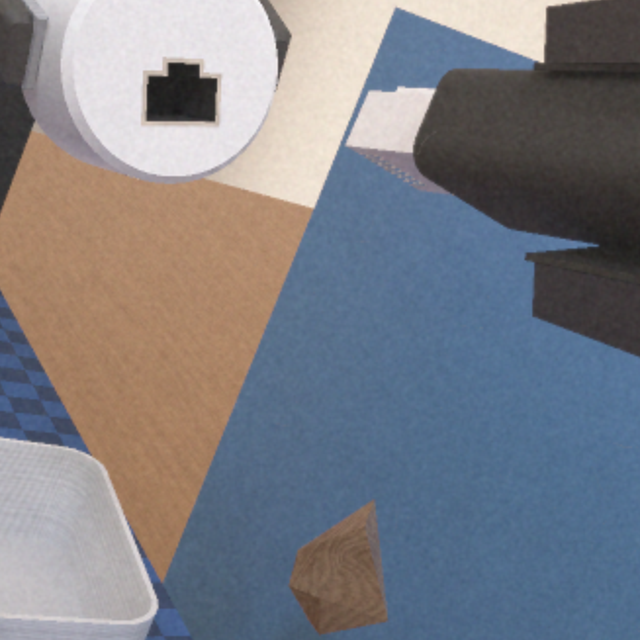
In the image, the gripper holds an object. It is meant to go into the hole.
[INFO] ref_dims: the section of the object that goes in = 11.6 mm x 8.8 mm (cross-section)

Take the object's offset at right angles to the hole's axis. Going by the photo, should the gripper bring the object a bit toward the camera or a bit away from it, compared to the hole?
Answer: A bit away from the camera, 9 mm.

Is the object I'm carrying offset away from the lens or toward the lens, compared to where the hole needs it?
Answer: It's offset toward the lens.

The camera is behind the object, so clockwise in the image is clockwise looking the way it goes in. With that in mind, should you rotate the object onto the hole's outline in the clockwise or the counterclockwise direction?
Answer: Rotate it in the counterclockwise direction.

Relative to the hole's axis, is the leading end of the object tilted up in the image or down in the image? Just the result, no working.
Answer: Down

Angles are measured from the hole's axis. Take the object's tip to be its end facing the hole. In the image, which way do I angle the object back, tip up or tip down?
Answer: Tip up

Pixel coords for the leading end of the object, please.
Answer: (393, 141)

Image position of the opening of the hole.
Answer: (182, 99)

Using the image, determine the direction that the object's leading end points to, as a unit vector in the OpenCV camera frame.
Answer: [-0.66, -0.08, 0.75]

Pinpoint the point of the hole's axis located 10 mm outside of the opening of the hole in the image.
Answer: (211, 103)

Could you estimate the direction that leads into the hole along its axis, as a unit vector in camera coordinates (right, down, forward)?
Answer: [-0.65, -0.12, 0.75]

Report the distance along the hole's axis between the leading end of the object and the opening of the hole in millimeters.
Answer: 68 mm

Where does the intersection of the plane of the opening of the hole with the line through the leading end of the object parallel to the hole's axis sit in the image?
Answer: (130, 96)

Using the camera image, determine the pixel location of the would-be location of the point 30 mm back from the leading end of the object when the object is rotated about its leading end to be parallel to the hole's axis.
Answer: (593, 175)
